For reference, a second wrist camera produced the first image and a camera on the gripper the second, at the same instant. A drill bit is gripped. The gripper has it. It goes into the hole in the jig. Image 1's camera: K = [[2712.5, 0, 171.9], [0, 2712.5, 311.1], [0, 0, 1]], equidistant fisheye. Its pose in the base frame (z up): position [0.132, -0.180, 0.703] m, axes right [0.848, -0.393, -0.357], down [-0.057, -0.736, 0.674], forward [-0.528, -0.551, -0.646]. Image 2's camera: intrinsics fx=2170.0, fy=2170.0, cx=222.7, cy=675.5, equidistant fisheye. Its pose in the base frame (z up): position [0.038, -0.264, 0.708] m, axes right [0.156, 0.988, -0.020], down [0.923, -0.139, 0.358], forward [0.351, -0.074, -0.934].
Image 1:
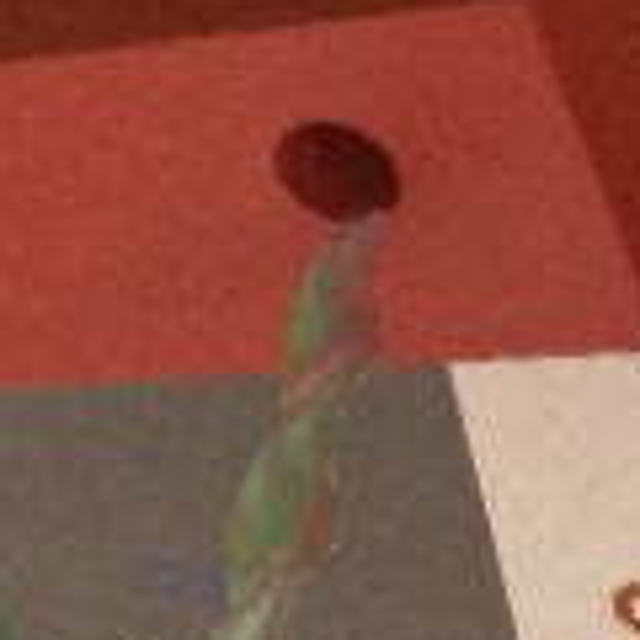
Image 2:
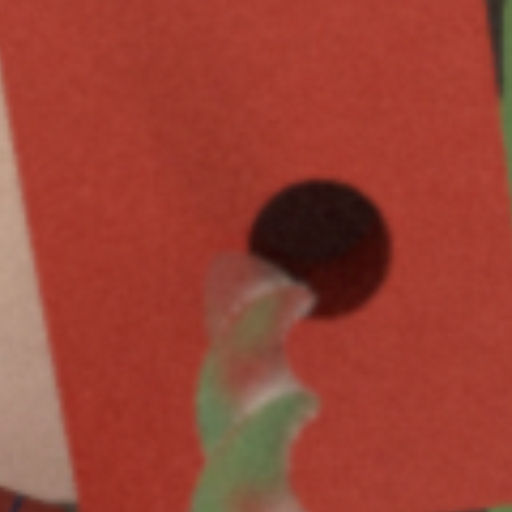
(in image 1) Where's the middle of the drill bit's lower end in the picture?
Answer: (361, 242)
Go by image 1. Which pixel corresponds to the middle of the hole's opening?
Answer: (337, 173)
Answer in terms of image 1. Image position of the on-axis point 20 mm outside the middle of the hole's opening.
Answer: (217, 415)
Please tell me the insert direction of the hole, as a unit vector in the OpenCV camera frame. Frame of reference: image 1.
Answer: [0.36, -0.67, 0.65]
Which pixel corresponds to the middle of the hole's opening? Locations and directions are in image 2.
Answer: (319, 250)
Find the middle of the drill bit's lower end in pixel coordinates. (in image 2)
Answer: (258, 284)
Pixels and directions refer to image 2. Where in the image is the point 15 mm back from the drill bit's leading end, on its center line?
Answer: (258, 390)
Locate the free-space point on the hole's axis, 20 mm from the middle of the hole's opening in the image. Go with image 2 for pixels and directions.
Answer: (330, 325)
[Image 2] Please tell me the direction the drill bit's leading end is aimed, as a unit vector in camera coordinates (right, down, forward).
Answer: [0.01, -0.49, 0.87]
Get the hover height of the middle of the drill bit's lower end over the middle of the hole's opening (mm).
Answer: 2.3
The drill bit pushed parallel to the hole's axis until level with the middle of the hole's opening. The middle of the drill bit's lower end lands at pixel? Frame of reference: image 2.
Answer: (258, 276)
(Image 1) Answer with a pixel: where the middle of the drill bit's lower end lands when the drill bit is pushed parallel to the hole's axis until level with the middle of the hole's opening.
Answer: (373, 217)
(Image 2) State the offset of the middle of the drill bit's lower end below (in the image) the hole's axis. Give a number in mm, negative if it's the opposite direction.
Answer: 1.5
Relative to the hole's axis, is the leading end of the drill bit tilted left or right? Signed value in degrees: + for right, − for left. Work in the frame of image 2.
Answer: 0
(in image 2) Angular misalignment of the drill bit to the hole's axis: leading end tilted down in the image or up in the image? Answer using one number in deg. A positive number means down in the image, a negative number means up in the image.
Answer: -8
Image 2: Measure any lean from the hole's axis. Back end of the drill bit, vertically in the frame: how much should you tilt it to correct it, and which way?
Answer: 8°, up
